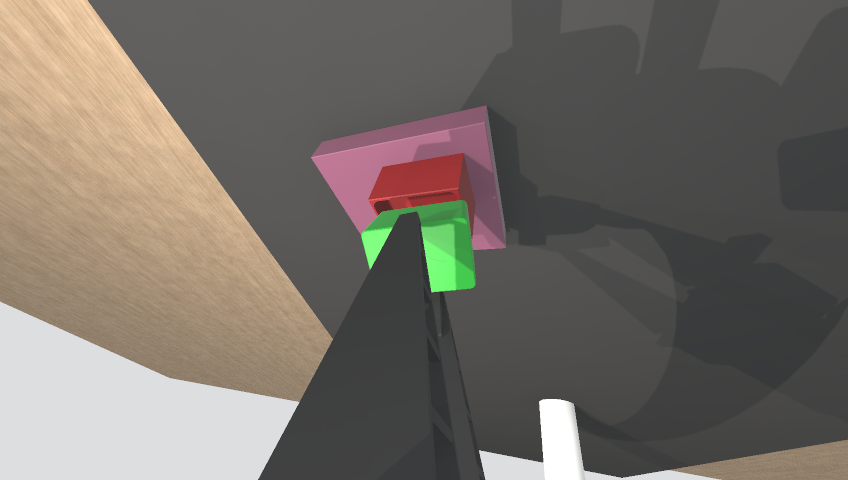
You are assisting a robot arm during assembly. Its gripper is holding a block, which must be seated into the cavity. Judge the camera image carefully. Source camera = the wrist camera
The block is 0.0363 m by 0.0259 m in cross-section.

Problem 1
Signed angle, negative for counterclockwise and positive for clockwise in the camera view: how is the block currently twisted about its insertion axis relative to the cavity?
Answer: 3°
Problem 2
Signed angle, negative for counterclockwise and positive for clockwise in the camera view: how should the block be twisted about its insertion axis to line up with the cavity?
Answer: -3°
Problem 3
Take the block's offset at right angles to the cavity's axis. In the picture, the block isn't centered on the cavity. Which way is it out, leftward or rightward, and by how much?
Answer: Rightward, 3.9 mm
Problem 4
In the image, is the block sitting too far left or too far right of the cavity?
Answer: Right
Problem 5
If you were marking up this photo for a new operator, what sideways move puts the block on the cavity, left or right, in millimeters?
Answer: Left, 3.9 mm
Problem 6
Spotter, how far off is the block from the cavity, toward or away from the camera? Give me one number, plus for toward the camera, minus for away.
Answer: +6.4 mm
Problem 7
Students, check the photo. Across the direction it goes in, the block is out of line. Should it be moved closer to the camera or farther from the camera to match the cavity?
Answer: Farther
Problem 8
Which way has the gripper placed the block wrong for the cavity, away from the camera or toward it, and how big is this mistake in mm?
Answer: Toward the camera, 6.4 mm.
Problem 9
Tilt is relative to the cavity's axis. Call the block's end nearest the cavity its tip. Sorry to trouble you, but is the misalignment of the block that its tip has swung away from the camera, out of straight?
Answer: Yes
